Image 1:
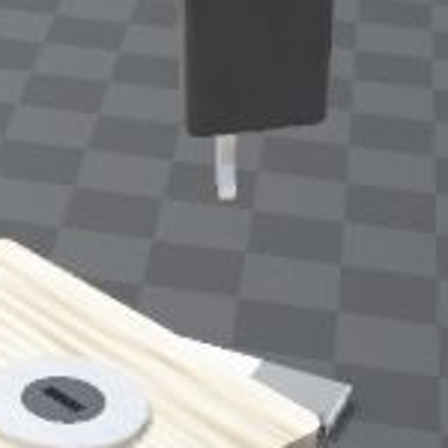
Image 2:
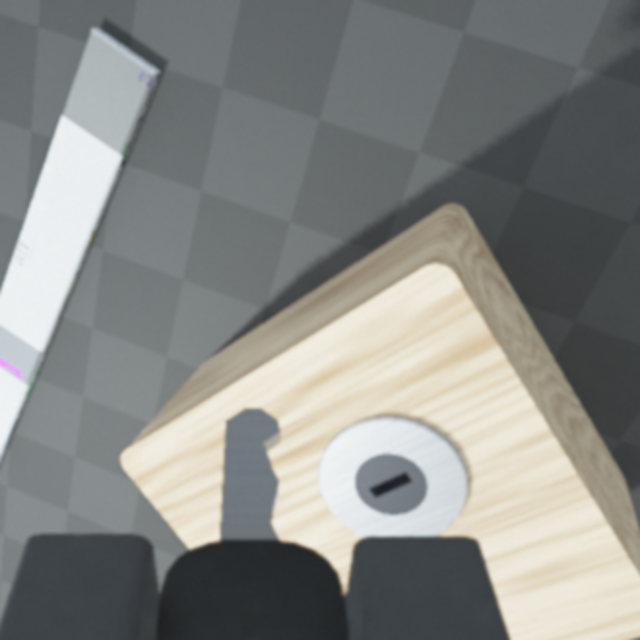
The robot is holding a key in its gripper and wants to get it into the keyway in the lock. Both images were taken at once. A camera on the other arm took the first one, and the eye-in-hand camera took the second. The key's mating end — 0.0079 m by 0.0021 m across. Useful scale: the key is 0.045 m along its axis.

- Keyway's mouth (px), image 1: (63, 399)
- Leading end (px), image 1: (225, 194)
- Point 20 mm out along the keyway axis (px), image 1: (74, 291)
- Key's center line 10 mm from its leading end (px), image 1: (225, 148)
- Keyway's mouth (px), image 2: (390, 485)
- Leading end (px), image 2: (253, 413)
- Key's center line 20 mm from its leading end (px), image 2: (252, 513)
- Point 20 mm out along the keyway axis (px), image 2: (375, 549)
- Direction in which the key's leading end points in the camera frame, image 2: [0.01, -0.65, 0.76]
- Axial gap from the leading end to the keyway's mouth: 27.3 mm
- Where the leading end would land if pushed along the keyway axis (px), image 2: (297, 344)
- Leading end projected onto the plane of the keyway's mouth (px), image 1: (203, 339)

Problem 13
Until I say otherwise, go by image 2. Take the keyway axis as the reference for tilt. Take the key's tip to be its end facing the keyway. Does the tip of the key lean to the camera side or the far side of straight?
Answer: It leans to the camera side, by 6°.

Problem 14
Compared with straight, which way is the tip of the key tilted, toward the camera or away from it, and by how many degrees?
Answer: Toward the camera, 6°

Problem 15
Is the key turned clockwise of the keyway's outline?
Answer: Yes.

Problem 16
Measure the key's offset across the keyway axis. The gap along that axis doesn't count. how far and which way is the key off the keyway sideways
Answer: 25.0 mm left

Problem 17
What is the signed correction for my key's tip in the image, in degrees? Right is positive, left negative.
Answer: 18°

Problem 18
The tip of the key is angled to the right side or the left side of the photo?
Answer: It is angled to the left side.

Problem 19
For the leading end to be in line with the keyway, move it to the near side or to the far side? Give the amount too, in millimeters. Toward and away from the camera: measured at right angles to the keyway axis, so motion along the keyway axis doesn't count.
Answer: Far side, 20.2 mm

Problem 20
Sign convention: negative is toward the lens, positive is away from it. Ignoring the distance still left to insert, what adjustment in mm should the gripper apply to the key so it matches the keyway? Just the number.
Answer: 20.2
